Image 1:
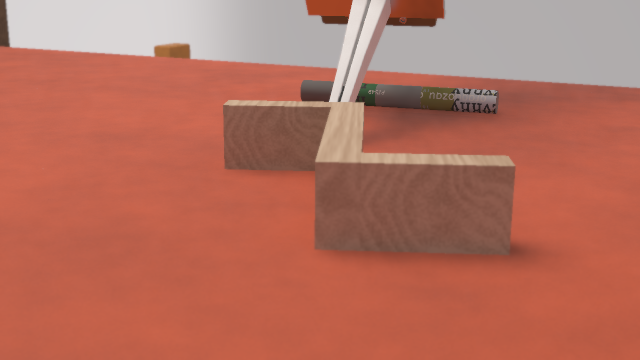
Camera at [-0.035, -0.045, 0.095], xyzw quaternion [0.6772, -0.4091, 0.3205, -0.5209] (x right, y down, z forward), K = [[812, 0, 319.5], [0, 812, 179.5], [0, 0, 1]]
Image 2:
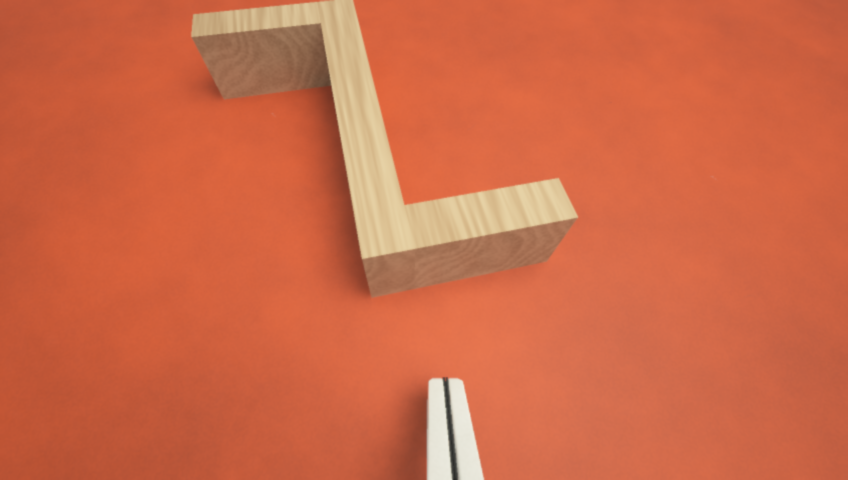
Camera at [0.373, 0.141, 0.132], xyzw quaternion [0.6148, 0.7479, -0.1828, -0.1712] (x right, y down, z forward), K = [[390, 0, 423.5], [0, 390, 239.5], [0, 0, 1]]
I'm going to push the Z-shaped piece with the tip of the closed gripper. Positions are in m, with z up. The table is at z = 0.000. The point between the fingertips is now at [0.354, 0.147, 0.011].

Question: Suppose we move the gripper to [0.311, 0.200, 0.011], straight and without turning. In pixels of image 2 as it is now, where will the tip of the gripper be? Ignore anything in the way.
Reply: [618, 288]

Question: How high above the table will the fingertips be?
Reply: 0.011 m

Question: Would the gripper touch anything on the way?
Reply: No.
